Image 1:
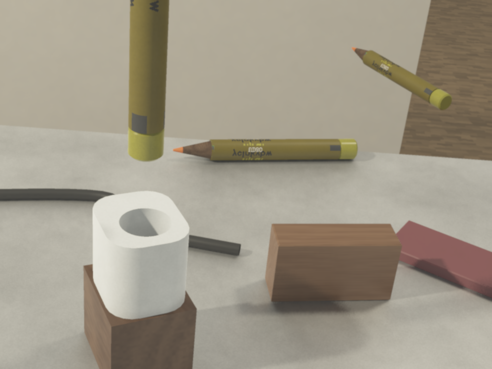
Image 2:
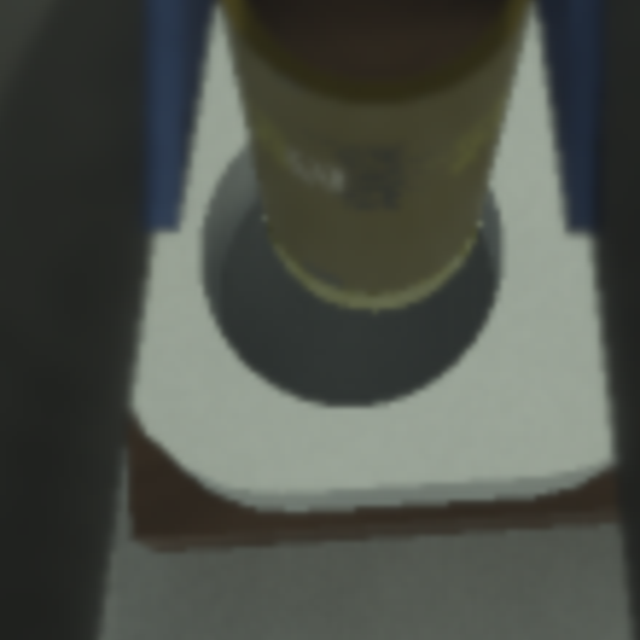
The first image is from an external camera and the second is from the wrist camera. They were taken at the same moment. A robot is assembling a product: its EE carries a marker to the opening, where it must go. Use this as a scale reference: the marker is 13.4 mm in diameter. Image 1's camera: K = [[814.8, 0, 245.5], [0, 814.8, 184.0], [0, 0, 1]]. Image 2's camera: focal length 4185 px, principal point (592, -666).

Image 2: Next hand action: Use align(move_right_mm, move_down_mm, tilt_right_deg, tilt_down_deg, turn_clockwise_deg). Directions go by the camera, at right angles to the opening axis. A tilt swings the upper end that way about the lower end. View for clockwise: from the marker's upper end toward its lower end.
align(-1.7, 0.4, -1, 0, 0)
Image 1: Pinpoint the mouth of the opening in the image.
(145, 222)
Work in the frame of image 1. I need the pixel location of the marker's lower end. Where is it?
(145, 154)
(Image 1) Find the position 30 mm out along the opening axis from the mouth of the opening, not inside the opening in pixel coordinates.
(147, 154)
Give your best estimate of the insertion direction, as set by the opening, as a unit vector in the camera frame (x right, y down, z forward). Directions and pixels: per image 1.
[-0.09, 0.86, 0.50]
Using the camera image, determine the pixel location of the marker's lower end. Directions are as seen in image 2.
(373, 200)
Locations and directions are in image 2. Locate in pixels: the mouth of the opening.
(352, 251)
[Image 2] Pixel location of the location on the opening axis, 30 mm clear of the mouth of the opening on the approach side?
(345, 204)
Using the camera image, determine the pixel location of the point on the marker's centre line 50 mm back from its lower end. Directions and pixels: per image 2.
(375, 92)
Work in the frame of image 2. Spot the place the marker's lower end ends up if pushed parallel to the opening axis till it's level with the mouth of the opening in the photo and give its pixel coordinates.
(376, 246)
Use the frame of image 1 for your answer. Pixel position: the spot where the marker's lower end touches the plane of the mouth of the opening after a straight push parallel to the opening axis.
(143, 219)
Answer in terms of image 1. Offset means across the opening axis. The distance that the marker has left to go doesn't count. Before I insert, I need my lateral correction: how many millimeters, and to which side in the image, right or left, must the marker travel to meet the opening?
0.8 mm, right
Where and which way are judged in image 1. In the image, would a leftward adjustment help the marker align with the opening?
No
